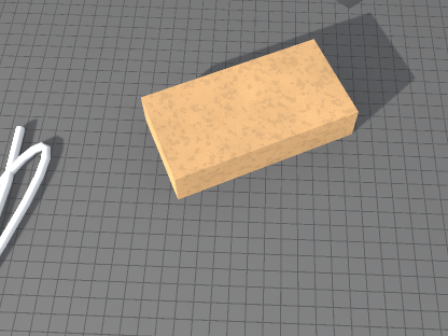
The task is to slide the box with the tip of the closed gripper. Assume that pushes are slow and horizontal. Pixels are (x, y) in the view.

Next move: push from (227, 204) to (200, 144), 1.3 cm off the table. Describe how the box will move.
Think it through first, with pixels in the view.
In the view, it goes mostly up.
The center of mass is at (248, 116).
The push's line passes left of the center of mass.
Pushing up, left of the center of mass, turns it clockwise.
Answer: It slides, and turns clockwise by about 25° (seen from above).
